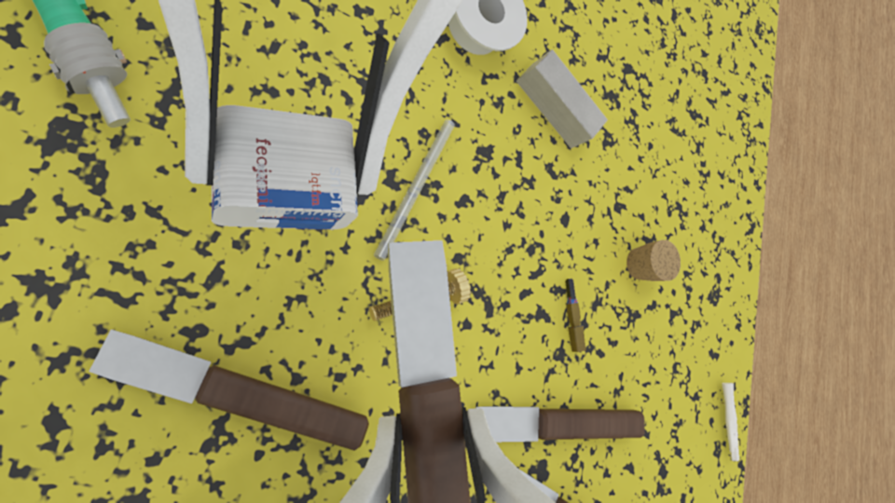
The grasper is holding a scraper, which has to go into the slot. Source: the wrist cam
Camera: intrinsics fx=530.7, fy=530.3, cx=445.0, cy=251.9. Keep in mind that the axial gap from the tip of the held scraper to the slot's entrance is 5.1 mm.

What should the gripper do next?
Swing the scraper's rear end 8° toward the viewer, pivoting on its tip. Turn it 4° anticlockwise, as seen from its rear end. Shift the scraper 32.5 mm to the left and 10.7 mm toward the viewer. Then guide it straight in.
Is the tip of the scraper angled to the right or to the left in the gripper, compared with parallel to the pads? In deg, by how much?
Left, 1°
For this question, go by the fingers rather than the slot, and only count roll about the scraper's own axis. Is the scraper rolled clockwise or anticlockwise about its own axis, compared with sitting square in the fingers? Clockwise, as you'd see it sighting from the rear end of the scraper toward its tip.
Clockwise
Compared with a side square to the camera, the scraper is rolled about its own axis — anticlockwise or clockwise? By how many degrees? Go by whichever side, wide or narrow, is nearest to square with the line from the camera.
Clockwise, 28°
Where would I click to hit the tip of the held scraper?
(415, 241)
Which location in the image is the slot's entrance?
(298, 221)
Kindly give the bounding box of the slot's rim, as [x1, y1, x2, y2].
[258, 217, 337, 224]
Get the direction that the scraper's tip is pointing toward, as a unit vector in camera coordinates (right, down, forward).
[-0.09, -0.99, 0.06]
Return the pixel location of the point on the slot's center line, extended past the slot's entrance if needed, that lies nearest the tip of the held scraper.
(299, 239)
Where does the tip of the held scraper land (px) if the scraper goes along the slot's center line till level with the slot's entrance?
(414, 225)
